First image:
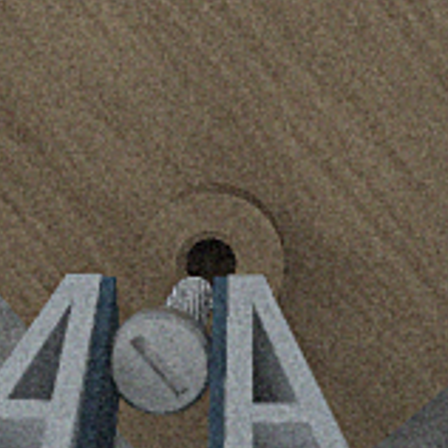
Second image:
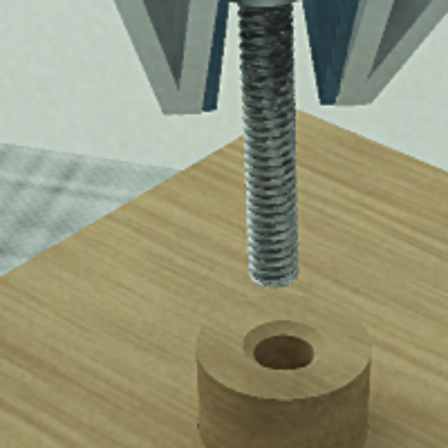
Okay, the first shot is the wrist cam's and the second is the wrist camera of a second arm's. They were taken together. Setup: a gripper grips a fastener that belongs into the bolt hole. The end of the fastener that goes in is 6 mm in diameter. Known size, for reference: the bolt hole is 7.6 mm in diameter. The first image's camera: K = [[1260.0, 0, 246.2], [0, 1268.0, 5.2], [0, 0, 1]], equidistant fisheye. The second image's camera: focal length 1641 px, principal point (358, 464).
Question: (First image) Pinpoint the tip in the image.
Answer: (193, 296)
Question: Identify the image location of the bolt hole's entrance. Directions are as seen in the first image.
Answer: (210, 265)
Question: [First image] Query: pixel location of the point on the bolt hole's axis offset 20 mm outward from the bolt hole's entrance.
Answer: (202, 289)
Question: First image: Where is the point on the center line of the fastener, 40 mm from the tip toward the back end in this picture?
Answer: (159, 364)
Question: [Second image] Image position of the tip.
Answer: (274, 275)
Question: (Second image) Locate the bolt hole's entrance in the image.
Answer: (284, 344)
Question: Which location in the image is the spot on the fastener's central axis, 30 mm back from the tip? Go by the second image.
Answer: (266, 39)
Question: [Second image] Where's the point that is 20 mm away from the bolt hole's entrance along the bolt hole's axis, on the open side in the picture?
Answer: (284, 205)
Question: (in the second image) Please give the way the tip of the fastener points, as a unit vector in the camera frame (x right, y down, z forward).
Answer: [-0.01, 0.75, 0.66]
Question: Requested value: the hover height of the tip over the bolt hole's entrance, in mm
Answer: 12.1 mm
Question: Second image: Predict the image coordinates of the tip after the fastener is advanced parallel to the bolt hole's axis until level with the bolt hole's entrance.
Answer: (274, 357)
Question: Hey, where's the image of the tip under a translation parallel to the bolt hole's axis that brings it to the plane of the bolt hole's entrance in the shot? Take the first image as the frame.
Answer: (199, 281)
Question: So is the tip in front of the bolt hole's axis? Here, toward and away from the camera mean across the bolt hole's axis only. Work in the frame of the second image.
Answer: yes
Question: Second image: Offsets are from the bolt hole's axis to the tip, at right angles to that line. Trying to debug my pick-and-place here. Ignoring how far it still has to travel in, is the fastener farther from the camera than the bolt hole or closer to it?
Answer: Closer
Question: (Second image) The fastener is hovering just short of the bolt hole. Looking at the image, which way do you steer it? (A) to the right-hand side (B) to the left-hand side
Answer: A
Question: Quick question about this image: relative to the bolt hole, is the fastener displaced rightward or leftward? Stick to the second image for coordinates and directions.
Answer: It's displaced leftward.
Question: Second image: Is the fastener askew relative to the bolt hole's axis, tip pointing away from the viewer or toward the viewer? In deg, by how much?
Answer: 0°
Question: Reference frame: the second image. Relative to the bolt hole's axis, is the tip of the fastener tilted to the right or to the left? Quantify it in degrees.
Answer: right, 2°
